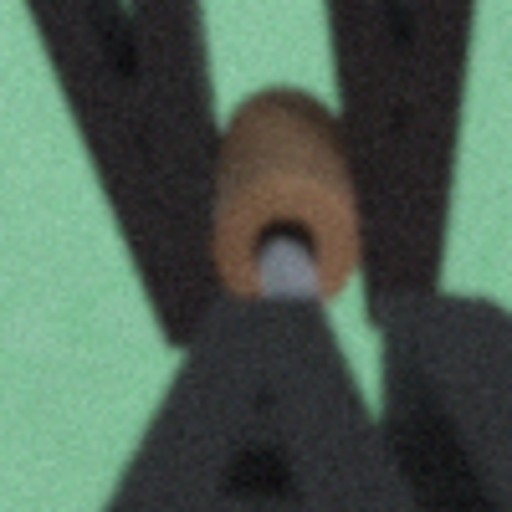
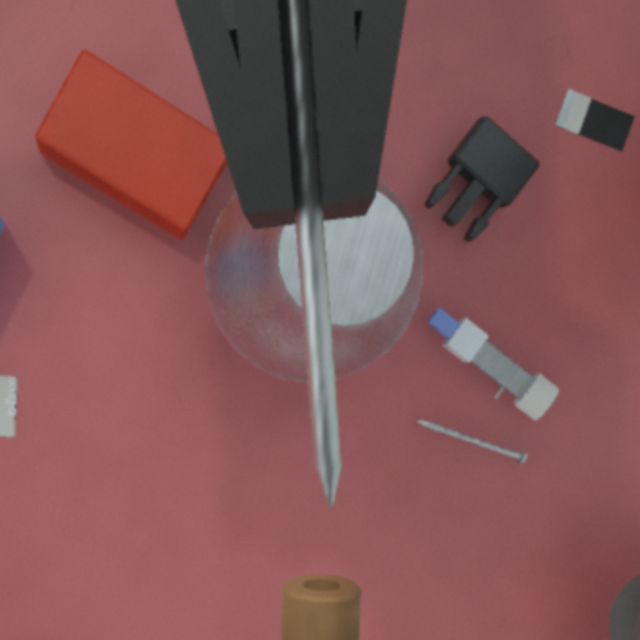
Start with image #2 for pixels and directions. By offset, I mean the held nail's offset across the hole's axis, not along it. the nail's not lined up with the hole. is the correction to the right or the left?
to the left

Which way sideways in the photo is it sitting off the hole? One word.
right

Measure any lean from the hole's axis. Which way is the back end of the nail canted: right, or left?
It's canted left.

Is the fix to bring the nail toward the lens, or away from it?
Away from the lens, 2.9 mm.

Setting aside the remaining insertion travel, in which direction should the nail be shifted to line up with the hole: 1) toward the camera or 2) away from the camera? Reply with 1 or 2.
2

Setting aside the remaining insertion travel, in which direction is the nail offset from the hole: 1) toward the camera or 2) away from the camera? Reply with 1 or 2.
1
